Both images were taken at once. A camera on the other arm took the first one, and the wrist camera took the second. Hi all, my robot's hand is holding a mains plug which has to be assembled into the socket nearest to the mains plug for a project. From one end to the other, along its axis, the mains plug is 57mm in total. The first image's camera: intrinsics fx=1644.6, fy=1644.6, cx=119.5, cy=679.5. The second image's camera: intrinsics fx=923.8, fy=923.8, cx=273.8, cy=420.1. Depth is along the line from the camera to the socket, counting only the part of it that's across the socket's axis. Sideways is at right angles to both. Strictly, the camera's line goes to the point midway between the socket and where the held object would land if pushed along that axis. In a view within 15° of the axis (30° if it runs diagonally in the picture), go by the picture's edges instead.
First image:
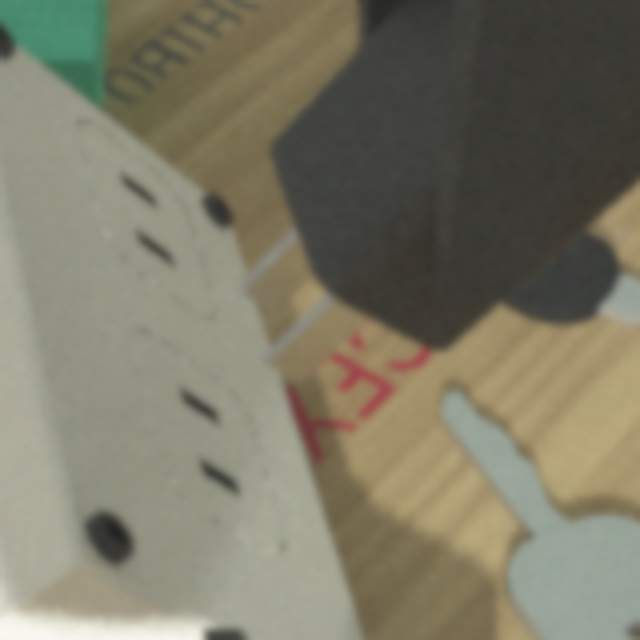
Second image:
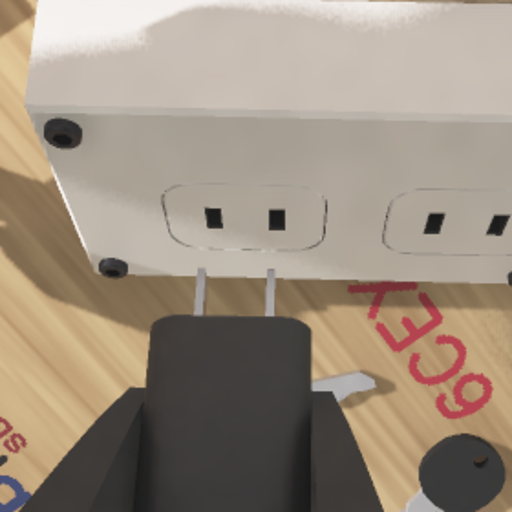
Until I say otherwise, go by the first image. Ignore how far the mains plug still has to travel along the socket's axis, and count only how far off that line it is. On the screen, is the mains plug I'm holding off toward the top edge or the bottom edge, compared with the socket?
top
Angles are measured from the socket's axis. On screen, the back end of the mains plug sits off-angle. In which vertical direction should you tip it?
Down
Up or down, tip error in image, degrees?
Down 6°
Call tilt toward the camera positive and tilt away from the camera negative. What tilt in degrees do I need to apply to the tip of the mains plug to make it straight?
+5°
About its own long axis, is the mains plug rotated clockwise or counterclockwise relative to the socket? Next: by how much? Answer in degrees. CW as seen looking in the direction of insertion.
0°
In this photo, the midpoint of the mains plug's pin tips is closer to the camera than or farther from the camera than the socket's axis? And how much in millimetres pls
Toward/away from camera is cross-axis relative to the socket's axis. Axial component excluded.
closer, 7.1 mm
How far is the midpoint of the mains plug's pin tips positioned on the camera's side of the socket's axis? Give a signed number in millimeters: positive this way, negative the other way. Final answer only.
7.1
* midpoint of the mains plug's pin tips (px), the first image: [268, 334]
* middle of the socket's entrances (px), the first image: [209, 441]
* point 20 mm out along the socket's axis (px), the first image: [326, 354]
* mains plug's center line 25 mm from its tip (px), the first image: [413, 194]
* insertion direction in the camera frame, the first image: [-0.72, 0.48, 0.50]
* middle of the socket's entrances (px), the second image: [245, 219]
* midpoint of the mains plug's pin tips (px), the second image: [237, 277]
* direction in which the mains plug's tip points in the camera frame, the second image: [0.03, -0.90, 0.44]
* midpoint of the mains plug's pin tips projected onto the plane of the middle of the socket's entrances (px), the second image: [241, 193]
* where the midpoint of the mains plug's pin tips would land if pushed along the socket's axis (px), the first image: [164, 414]
